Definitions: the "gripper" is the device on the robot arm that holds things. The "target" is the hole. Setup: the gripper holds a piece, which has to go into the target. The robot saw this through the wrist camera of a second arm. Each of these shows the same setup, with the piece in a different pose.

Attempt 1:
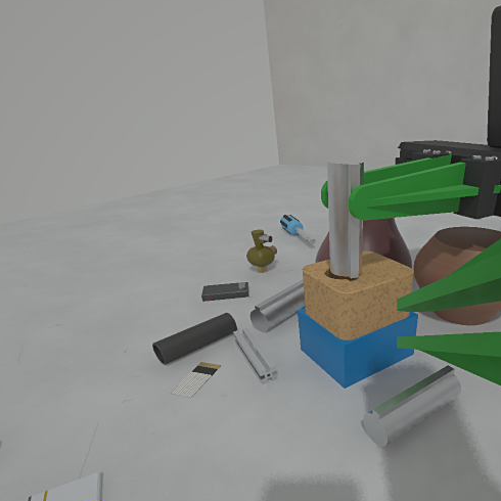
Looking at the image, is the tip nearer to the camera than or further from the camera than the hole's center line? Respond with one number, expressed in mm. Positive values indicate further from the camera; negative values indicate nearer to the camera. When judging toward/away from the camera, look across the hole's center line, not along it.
-3.4
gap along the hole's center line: 2.7 mm

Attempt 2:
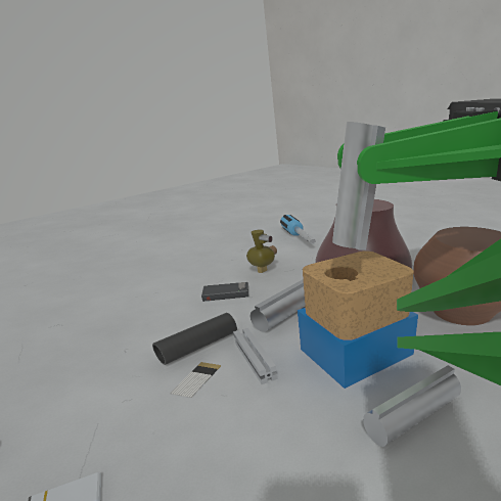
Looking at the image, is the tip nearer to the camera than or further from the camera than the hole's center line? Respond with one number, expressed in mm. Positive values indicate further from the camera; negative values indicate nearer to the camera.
-5.4
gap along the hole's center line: 18.2 mm

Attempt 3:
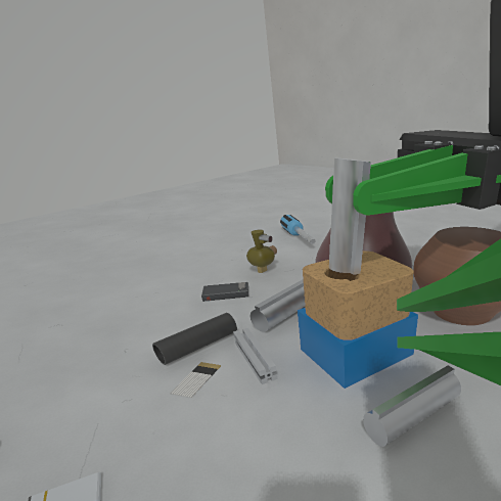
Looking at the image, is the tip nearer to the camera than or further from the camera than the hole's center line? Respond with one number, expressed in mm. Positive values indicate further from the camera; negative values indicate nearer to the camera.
-1.1
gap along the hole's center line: 3.1 mm

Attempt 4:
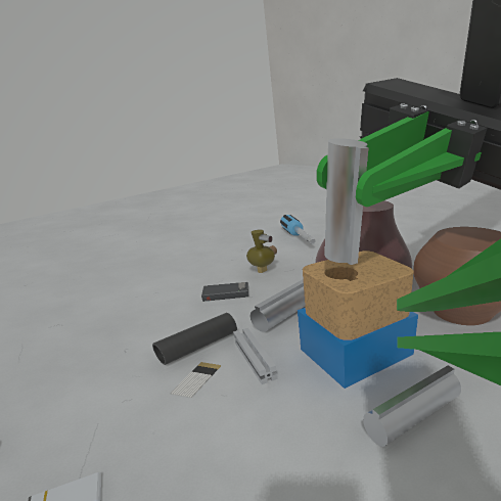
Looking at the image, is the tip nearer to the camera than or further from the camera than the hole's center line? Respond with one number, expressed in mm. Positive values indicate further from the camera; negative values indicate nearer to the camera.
-4.0
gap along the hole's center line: 11.4 mm

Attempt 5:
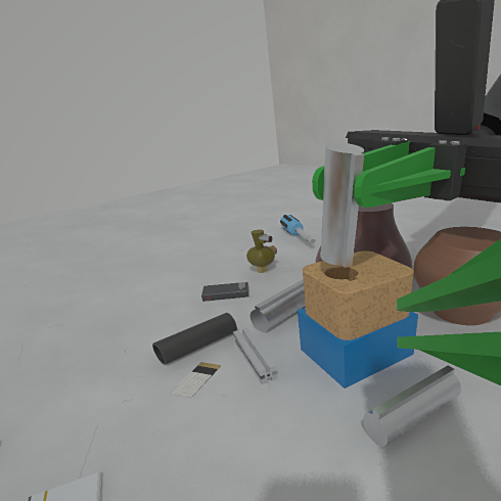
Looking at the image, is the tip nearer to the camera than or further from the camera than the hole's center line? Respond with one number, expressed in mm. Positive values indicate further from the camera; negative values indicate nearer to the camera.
-1.6
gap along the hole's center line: 9.6 mm

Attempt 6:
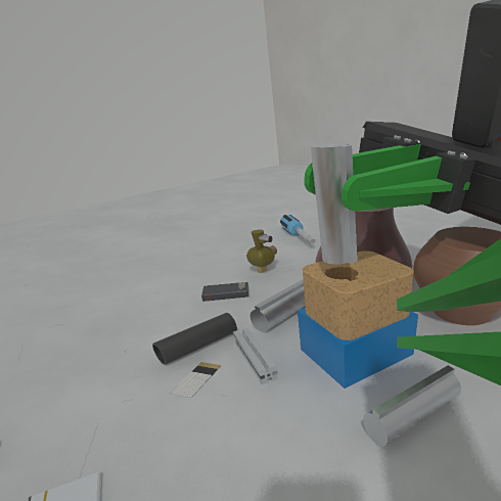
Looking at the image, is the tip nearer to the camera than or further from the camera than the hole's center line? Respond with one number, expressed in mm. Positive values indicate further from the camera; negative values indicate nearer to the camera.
-3.5
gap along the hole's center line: 9.9 mm
